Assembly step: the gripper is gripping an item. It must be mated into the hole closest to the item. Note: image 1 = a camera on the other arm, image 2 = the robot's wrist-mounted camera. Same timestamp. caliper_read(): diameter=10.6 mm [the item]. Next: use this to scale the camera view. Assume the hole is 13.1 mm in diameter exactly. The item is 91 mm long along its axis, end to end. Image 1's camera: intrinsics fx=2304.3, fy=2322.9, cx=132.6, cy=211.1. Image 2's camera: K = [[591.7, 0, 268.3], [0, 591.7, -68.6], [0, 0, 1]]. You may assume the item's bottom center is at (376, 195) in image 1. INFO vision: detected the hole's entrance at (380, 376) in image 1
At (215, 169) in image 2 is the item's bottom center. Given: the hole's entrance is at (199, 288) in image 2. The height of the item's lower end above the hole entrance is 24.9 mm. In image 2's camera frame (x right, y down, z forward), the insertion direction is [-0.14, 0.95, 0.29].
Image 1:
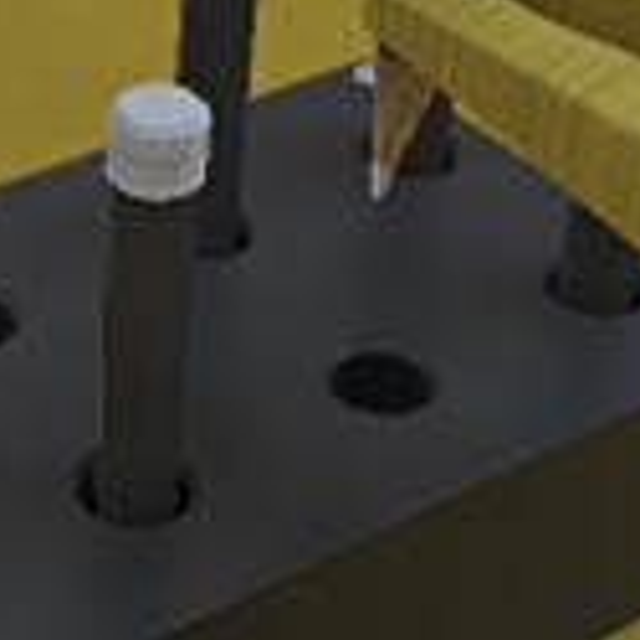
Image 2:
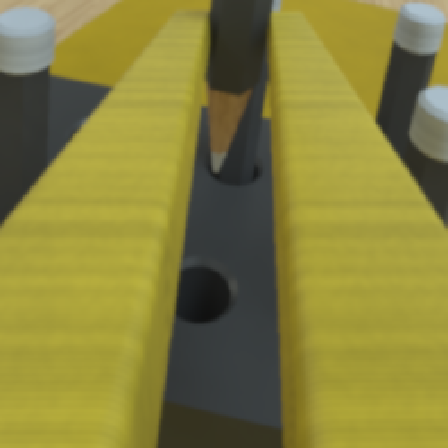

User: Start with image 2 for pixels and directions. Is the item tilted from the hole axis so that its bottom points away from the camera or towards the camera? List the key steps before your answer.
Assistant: Bottom at (215, 169)
30 mm back along its center line: (235, 41)
If it were straight, that would be at (235, 31)
The difference has a component of 8.6 px towards the camera
At about 2.62 px/mm, that's 8.6 / 2.62 = 3.3 mm
Its top leans asin(3.3 / 30) = 6° that way, so its bottom points away from the camera
Answer: Away
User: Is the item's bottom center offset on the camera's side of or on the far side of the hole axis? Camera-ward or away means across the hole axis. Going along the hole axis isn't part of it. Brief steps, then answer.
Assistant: Image 2: bottom at (215, 169), hole at (199, 288)
Image 1: bottom at (376, 195), hole at (380, 376)
Let g be the gap along the axis, d the offset away from image 2's camera, and s the offset to the right in image 2
s ≈ 0.0 mm
In image 2 it looks 19.9 mm out along the axis: 0.66 g + 0.75 d = 19.9
In image 1 it looks -3.6 mm across the axis (right is positive): -0.79 d + 0.61 s = -3.6
Solving: g = 25.0 mm, d = 4.6 mm
Answer: Far side
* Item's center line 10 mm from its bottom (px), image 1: (392, 129)
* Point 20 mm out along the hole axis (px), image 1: (399, 246)
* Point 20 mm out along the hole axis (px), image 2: (210, 207)
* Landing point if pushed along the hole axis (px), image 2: (202, 269)
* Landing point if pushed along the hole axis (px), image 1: (354, 358)
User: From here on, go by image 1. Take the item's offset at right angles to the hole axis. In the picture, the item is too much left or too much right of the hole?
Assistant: Too much left
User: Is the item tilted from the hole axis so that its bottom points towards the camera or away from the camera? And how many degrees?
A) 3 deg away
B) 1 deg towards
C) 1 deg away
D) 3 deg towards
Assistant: A
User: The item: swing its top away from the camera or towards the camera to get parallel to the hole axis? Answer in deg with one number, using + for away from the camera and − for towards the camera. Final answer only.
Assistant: +3
